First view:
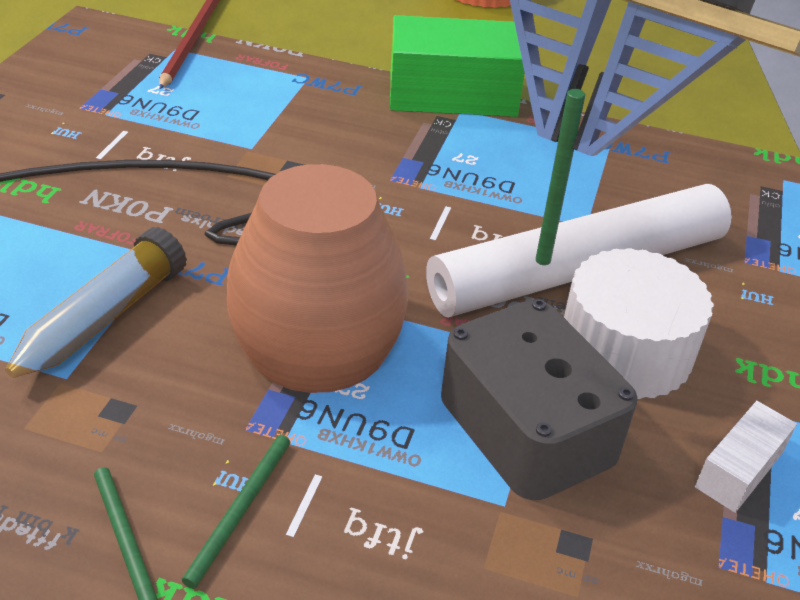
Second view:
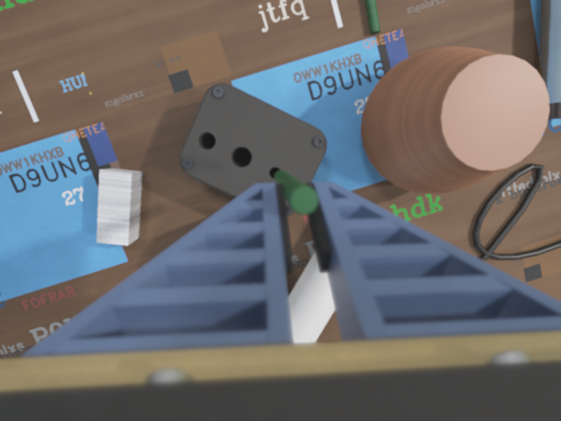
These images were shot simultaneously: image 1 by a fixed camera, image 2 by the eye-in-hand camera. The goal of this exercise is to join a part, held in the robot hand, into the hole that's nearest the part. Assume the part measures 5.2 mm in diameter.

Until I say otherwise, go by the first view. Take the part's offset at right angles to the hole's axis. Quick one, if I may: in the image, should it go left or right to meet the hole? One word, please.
right
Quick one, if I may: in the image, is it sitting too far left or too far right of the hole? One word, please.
left
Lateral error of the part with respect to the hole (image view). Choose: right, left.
Left
